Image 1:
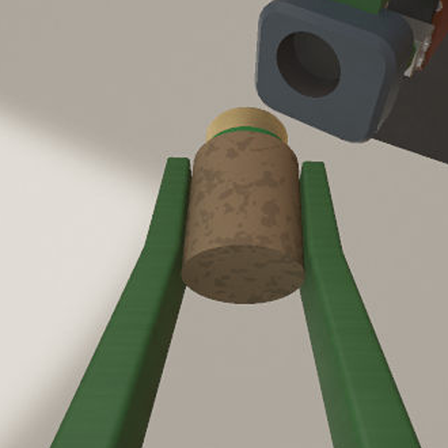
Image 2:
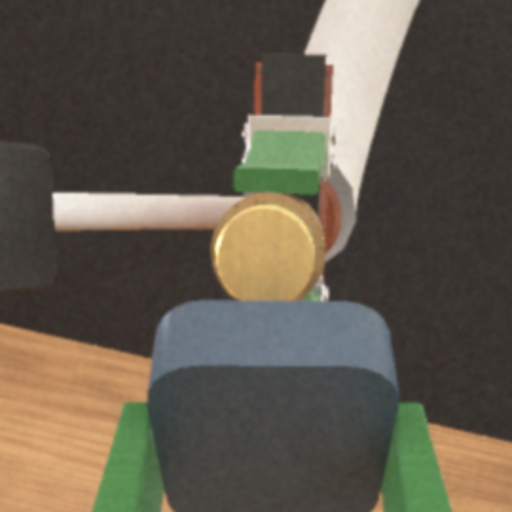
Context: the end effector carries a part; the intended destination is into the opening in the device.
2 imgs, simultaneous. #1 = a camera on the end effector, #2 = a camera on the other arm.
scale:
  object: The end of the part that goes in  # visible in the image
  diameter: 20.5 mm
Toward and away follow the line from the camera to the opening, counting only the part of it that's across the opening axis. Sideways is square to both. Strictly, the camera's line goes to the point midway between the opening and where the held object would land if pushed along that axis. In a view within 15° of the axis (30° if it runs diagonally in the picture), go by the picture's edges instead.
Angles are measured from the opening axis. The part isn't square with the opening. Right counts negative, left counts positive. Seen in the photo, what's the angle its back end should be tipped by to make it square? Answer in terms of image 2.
4°
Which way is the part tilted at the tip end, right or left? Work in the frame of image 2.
Left
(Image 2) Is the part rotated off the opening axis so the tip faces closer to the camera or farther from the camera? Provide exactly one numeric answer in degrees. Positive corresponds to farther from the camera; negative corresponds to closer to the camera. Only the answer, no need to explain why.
-31
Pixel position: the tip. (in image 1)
(246, 135)
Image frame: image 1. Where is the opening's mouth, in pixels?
(307, 65)
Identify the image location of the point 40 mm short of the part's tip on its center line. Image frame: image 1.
(243, 277)
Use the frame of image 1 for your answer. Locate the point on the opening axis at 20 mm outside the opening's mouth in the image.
(273, 102)
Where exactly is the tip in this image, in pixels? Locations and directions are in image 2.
(264, 258)
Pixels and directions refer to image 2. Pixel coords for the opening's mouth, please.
(251, 374)
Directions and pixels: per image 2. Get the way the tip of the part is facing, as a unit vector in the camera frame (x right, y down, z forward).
[-0.04, 0.34, -0.94]
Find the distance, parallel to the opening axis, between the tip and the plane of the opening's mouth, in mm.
33.3 mm
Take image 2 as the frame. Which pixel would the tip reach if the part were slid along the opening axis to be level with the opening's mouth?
(262, 375)
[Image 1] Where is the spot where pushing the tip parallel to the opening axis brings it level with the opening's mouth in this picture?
(307, 71)
